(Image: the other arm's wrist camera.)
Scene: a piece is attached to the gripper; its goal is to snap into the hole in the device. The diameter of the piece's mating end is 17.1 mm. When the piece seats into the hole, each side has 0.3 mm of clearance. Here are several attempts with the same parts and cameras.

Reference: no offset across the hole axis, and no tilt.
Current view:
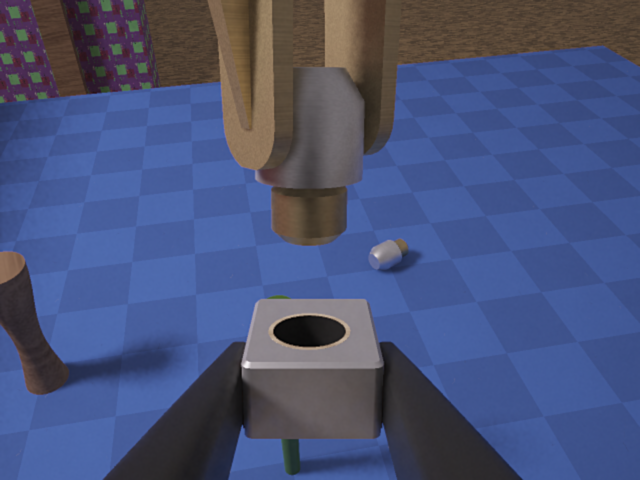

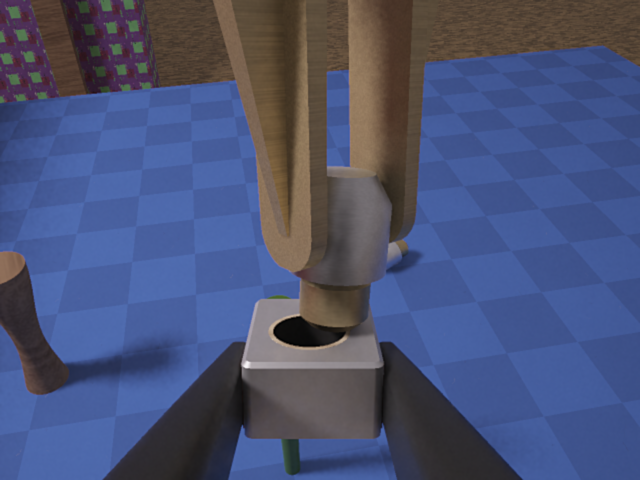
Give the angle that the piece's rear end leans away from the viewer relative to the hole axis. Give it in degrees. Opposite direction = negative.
1

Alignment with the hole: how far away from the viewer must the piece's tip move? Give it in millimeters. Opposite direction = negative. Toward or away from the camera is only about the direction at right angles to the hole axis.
-3.9

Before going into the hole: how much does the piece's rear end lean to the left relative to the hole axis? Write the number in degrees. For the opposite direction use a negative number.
-3
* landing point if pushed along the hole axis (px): (332, 323)
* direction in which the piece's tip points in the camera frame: [-0.05, 0.96, 0.29]
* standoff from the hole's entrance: 0.5 mm

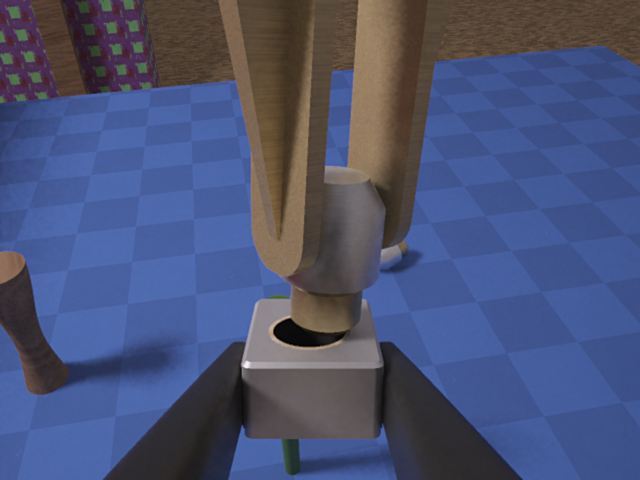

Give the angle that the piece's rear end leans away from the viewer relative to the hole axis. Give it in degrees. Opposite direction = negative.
-4

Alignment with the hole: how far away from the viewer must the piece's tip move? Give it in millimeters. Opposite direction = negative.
-1.9

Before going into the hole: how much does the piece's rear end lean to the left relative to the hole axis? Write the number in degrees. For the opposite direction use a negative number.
-3
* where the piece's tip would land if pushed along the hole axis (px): (324, 327)
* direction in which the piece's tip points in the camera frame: [-0.05, 0.93, 0.37]
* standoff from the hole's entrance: 0.9 mm

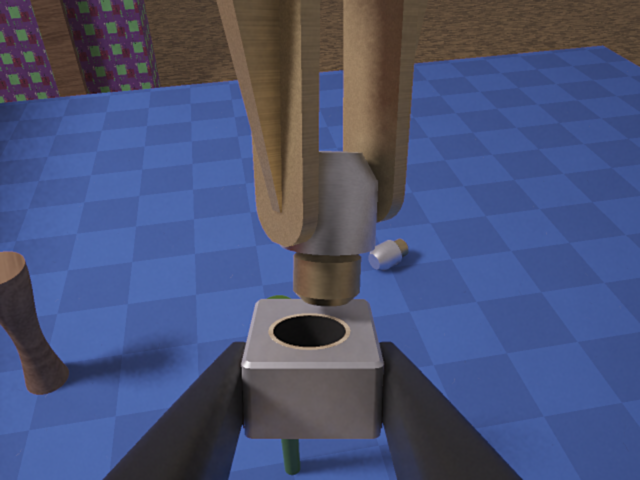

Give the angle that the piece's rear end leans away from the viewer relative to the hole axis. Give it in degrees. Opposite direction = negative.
7

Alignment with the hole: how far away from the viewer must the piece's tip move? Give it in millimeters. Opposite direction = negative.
-9.8

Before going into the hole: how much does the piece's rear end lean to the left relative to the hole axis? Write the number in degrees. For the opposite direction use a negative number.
-1
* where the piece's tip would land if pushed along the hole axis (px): (326, 313)
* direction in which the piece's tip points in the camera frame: [-0.02, 0.98, 0.18]
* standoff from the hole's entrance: 3.8 mm

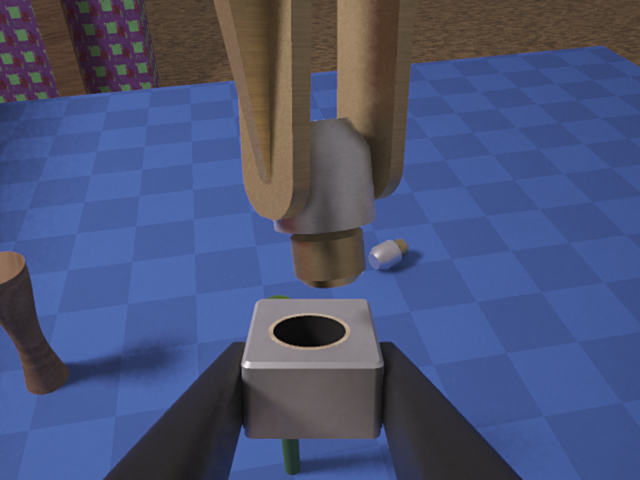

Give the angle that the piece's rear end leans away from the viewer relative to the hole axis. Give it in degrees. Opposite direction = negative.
5

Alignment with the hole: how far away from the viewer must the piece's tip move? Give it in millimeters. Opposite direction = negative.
-1.8

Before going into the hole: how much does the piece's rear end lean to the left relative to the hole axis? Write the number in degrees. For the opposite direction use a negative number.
6
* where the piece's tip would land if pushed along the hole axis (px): (330, 327)
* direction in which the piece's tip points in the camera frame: [0.11, 0.97, 0.22]
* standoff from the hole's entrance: 12.1 mm

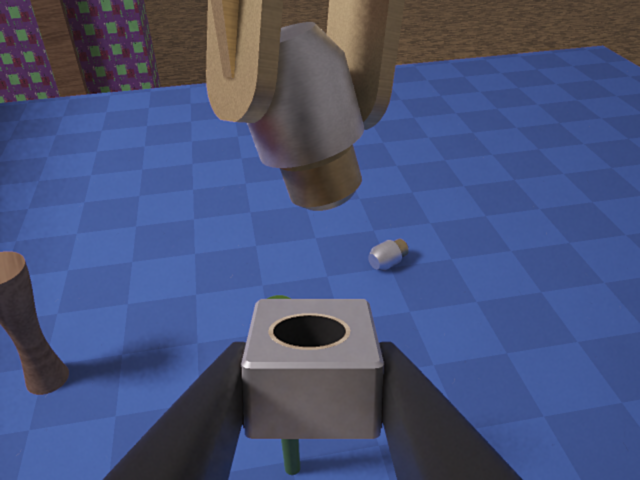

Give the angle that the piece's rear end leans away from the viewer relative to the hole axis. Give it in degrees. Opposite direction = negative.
-13

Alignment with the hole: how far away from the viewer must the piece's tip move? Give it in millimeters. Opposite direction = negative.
-4.2

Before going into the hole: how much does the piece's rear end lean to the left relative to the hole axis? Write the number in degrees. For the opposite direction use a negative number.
16
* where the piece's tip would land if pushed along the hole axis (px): (327, 323)
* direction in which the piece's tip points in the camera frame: [0.28, 0.82, 0.49]
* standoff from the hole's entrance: 31.7 mm

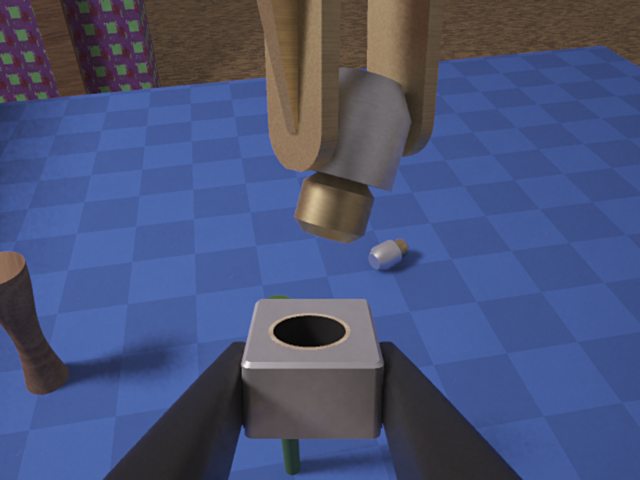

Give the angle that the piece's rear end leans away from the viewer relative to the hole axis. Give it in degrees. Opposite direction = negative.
11

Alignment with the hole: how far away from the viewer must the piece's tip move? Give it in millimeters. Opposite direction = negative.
-3.5

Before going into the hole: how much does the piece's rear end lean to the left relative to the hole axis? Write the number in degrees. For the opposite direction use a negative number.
-15
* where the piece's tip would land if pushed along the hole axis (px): (325, 324)
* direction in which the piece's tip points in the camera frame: [-0.26, 0.96, 0.11]
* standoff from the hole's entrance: 22.6 mm

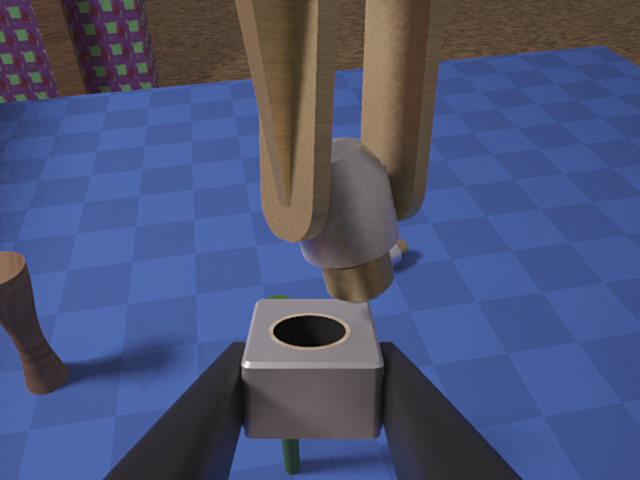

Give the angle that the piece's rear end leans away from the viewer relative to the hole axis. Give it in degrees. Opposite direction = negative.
-11

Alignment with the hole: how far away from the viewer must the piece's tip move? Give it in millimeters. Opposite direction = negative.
-8.7

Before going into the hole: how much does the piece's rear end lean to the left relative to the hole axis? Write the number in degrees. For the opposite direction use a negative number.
14
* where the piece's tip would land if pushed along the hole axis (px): (361, 316)
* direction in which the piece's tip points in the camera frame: [0.24, 0.85, 0.47]
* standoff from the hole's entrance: 7.4 mm
